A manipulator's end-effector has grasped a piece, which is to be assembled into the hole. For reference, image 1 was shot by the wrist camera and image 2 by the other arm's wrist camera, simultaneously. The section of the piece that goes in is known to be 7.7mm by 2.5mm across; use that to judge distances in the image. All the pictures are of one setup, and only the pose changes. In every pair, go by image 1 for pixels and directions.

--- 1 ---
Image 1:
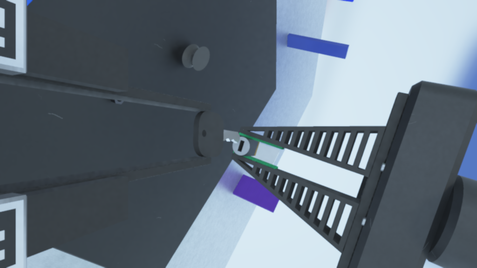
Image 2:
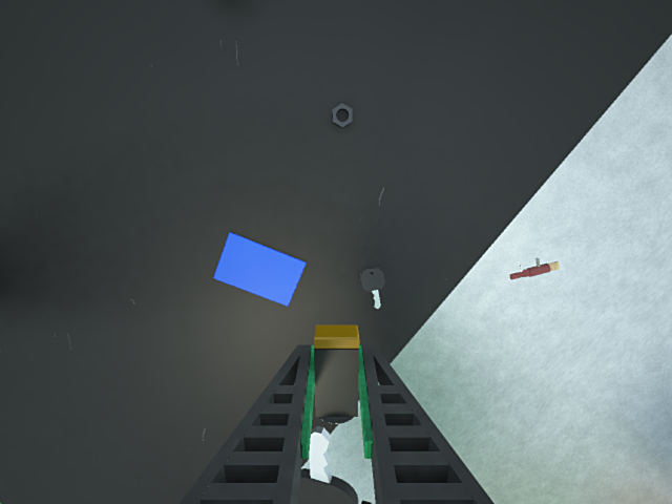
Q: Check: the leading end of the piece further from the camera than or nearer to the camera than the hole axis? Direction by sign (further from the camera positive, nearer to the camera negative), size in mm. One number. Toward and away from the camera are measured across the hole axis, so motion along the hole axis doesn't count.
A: -1.1
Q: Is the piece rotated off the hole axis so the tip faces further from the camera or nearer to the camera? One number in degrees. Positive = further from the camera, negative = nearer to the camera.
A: -5
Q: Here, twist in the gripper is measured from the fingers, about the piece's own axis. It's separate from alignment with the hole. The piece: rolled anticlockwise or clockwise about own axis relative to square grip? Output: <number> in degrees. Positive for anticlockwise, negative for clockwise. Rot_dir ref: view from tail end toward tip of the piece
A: 0
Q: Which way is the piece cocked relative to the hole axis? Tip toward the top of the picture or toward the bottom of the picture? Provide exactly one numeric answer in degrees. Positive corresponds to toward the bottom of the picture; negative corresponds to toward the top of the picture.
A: 0
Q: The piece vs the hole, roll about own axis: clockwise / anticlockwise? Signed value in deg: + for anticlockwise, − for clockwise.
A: 17

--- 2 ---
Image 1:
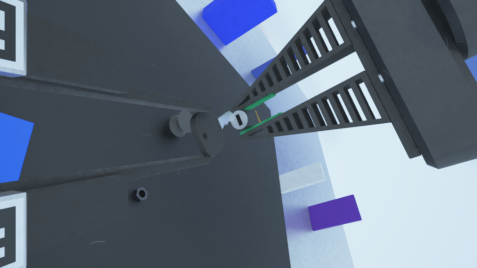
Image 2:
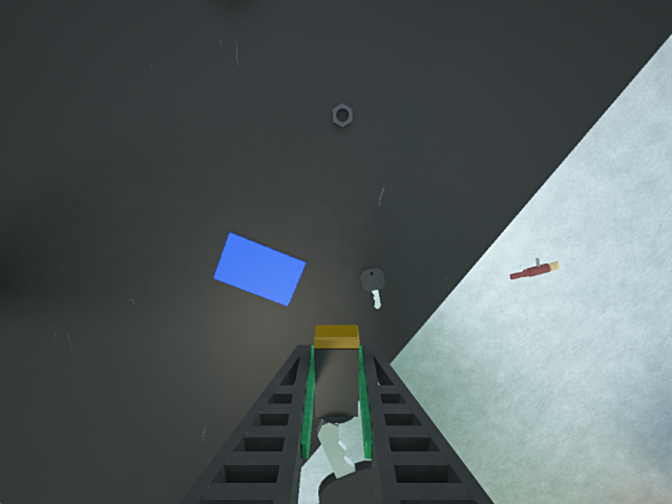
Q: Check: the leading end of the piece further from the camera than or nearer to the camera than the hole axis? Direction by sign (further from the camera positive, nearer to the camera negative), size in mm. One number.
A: 2.6
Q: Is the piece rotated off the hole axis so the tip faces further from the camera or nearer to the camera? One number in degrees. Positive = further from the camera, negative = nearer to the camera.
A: 8
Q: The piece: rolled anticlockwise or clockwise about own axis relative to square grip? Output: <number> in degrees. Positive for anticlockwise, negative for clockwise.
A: 16
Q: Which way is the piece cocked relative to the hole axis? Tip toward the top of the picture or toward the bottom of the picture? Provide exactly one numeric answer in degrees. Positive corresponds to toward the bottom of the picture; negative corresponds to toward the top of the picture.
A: -17
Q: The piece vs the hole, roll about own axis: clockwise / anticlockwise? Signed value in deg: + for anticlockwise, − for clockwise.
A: -9
